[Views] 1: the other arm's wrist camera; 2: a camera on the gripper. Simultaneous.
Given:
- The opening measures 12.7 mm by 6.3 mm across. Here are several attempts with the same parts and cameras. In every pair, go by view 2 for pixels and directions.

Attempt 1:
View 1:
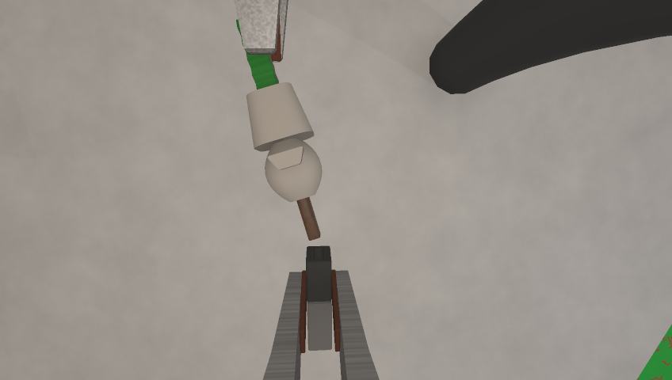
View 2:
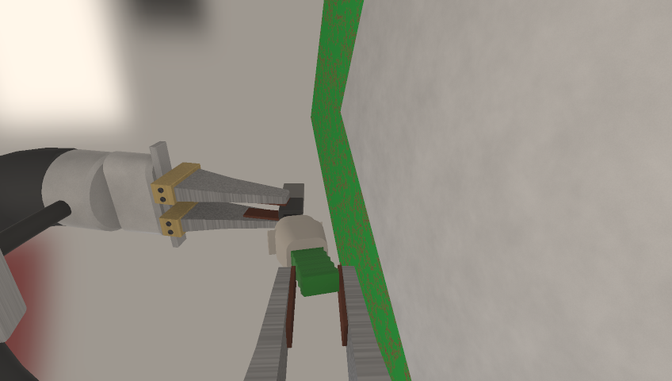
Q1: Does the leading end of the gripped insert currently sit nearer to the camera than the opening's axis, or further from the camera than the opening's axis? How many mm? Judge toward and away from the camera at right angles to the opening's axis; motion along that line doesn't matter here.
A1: 1.6 mm nearer

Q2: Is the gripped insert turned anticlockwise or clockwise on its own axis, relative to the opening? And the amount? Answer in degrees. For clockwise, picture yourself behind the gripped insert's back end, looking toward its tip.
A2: 0 deg

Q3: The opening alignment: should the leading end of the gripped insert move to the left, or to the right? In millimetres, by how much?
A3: 0.3 mm right

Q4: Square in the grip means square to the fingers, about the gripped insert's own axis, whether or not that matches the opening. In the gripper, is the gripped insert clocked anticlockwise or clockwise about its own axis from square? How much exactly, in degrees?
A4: 2 deg anticlockwise

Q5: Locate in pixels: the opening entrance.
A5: (290, 217)

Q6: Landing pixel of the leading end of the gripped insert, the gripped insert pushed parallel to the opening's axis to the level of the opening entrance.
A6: (290, 215)

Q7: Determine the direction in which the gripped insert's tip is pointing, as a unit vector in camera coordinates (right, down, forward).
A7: [-0.27, -0.18, 0.95]

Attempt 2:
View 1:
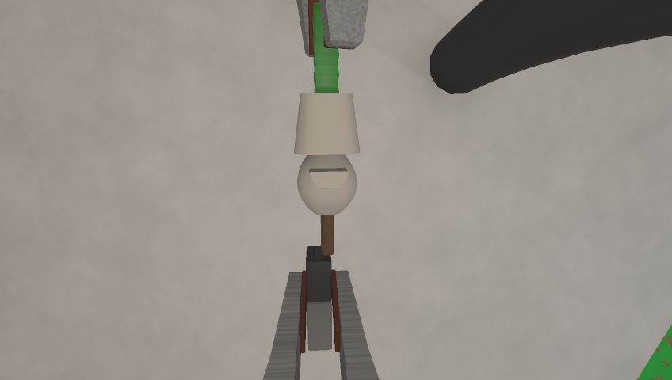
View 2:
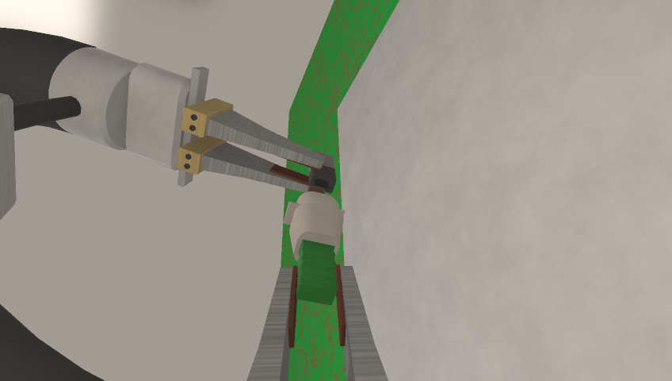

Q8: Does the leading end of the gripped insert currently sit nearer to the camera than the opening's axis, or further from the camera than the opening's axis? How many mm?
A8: 3.0 mm further

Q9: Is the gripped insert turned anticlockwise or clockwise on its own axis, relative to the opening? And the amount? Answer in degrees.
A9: 1 deg anticlockwise

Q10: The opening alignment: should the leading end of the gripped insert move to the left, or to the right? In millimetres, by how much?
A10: 4.9 mm right

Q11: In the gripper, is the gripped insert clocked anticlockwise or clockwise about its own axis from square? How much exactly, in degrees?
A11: 16 deg clockwise

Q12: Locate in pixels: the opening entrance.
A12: (322, 183)

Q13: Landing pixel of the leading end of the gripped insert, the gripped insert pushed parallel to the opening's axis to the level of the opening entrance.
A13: (316, 187)

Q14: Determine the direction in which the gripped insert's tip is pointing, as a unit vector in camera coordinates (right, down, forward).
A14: [-0.06, -0.45, 0.89]

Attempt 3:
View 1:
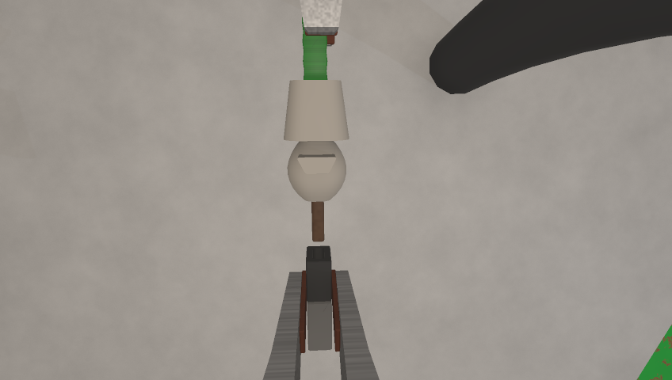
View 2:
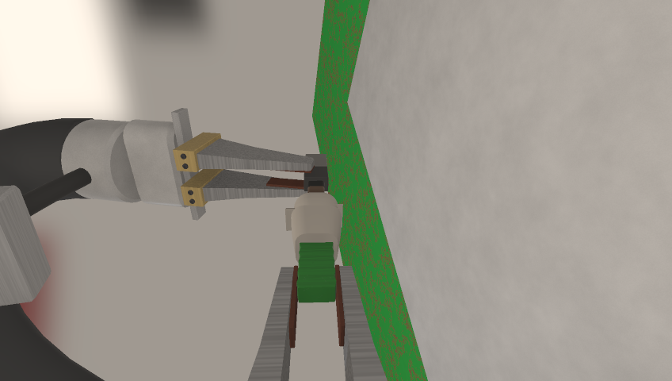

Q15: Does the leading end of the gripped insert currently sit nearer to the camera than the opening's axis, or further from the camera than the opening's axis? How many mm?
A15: 0.0 mm

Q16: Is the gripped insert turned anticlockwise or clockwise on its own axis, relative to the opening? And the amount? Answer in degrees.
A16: 0 deg

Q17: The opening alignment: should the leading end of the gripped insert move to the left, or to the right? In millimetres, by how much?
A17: 0.0 mm

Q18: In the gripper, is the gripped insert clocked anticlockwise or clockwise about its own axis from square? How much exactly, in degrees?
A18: 0 deg

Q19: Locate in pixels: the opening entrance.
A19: (316, 184)

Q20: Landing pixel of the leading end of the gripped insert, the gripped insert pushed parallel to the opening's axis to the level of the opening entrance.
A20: (316, 184)

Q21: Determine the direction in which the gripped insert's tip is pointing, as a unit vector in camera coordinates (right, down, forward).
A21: [-0.06, -0.45, 0.89]

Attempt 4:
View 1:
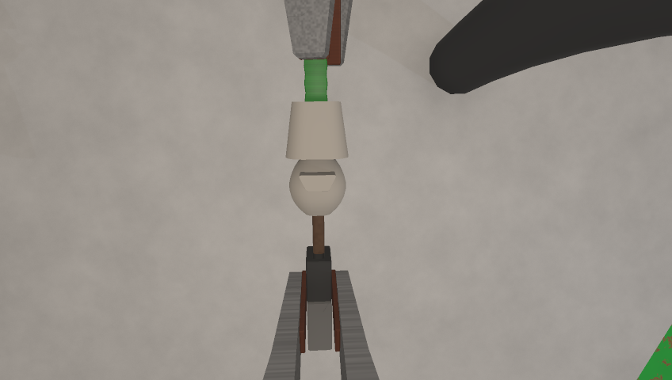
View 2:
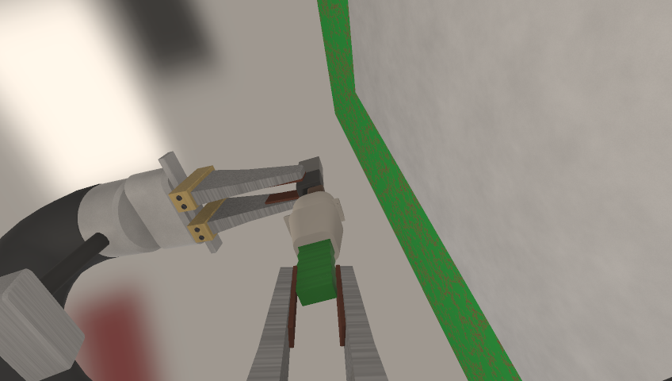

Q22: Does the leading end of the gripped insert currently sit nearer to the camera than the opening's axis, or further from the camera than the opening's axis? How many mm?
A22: 1.3 mm nearer

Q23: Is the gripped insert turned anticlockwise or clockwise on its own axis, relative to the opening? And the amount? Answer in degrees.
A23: 0 deg

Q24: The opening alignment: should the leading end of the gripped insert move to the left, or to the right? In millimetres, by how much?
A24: 4.6 mm left

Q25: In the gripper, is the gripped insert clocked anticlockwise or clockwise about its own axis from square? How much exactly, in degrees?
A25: 17 deg anticlockwise

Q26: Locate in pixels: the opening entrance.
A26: (310, 190)

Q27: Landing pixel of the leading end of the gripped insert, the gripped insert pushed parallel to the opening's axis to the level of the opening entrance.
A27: (316, 189)

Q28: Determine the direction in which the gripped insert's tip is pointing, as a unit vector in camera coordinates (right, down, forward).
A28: [-0.06, -0.45, 0.89]
